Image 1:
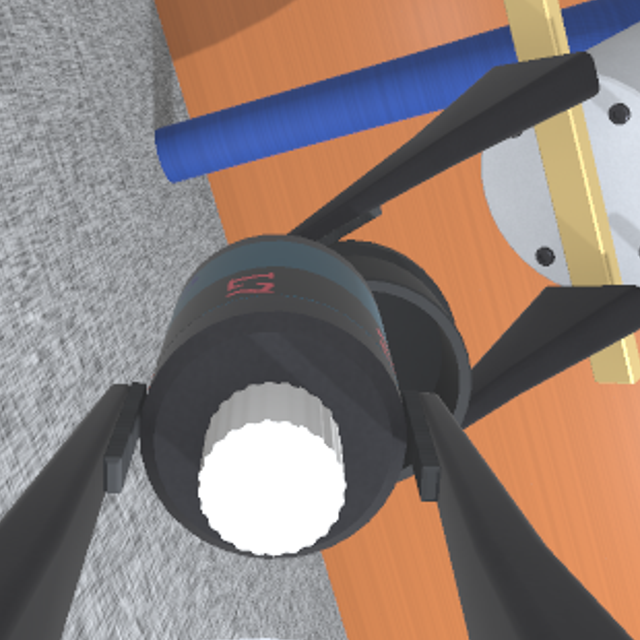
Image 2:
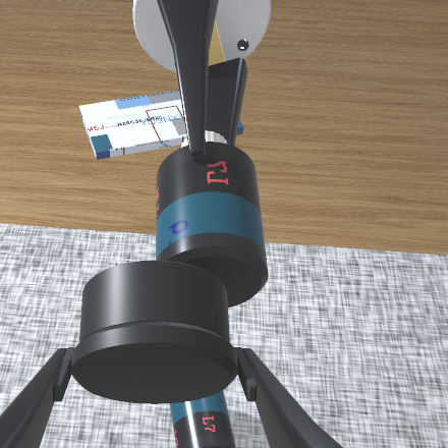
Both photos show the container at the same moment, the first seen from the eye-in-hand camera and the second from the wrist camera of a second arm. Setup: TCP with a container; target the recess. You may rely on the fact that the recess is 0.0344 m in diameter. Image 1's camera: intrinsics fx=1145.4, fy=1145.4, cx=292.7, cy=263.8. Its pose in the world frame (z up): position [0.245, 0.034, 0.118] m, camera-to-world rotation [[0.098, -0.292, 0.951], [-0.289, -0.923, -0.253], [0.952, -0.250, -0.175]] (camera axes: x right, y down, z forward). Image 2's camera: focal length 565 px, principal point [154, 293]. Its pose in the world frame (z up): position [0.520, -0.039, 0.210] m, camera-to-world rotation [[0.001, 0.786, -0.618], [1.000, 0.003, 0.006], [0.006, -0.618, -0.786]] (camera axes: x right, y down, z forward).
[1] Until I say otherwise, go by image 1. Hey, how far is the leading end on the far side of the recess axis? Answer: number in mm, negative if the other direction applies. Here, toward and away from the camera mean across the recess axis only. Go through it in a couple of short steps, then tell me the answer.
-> Image 1: leading end at [276, 332], recess at [360, 387]
Image 2: leading end at [211, 285], recess at [154, 296]
Let g be the gap along the axis, d the offset away from image 1's camera, and s the offset to the right in image 1
s ≈ -10.7 mm
In image 1 it looks -12.8 mm out along the axis: 0.37 g + 0.93 d + 0.07 s = -12.8
In image 2 it looks 3.4 mm out along the axis: 0.89 g + 0.46 s = 3.4
Solving: g = 9.4 mm, d = -16.7 mm
=> -16.7

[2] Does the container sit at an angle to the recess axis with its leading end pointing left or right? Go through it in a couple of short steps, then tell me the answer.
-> Leading end at [276, 332]
50 mm back along its center line: [272, 466]
If it were straight, that would be at [302, 460]
The difference has a component of 30.2 px left
At about 8.55 px/mm, that's 30.2 / 8.55 = 3.5 mm
Its tail end leans asin(3.5 / 50) = 4° that way, so its leading end points right
=> Right
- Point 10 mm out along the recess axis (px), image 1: [368, 408]
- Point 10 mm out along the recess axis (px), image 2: [154, 264]
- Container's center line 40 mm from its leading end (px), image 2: [206, 183]
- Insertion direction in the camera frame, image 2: [0.00, 0.88, -0.47]
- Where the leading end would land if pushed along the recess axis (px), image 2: [213, 313]
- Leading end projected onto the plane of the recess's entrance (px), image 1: [273, 315]
